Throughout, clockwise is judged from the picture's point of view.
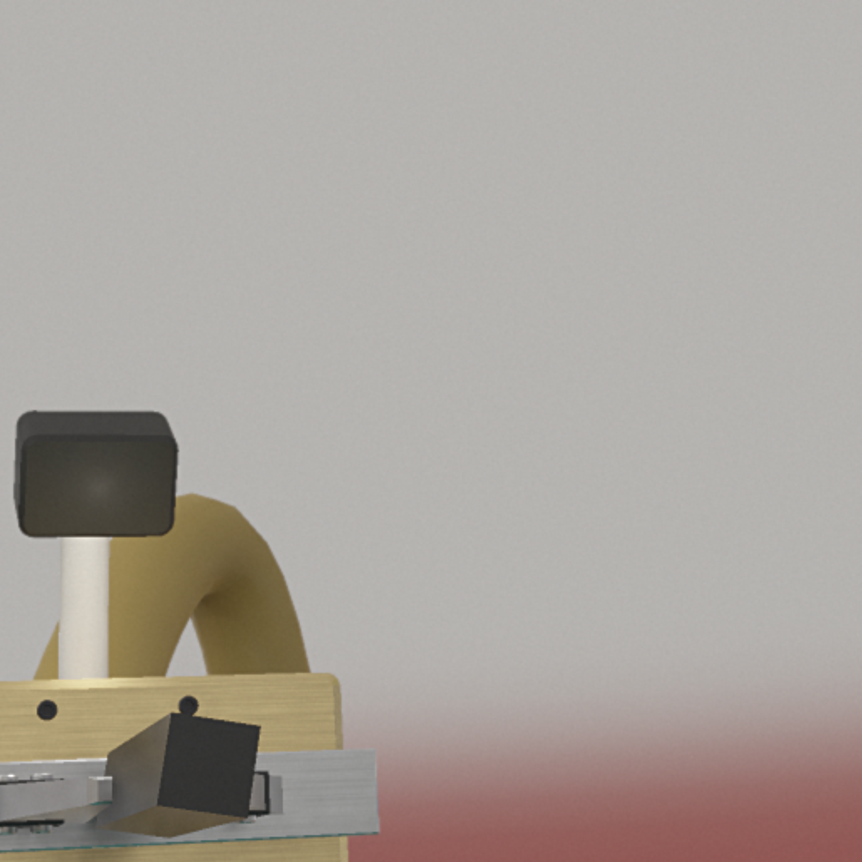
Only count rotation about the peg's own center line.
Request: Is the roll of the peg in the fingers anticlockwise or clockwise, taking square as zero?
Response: clockwise
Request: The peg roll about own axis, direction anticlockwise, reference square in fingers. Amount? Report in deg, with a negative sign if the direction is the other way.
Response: -10.3
